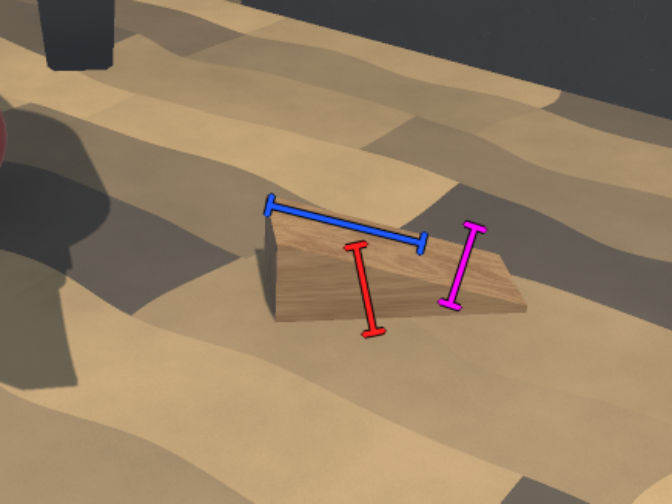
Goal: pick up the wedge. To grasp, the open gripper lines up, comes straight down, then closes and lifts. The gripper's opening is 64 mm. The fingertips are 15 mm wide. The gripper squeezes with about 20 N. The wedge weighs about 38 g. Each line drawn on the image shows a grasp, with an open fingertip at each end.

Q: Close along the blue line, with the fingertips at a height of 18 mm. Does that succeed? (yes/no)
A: no
